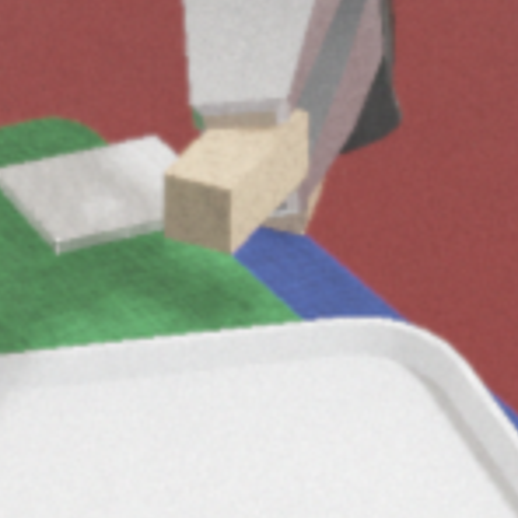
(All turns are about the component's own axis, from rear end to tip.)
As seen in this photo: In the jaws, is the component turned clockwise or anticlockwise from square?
Clockwise

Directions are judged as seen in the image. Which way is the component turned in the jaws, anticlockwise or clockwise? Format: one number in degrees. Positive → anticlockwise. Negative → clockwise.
-7
